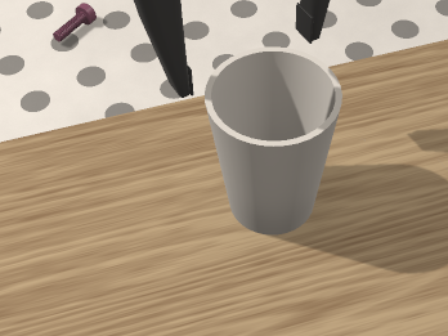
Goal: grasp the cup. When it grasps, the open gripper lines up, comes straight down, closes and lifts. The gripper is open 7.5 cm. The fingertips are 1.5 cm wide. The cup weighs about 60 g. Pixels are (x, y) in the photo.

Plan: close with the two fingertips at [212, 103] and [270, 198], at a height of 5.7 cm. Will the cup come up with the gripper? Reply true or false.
true
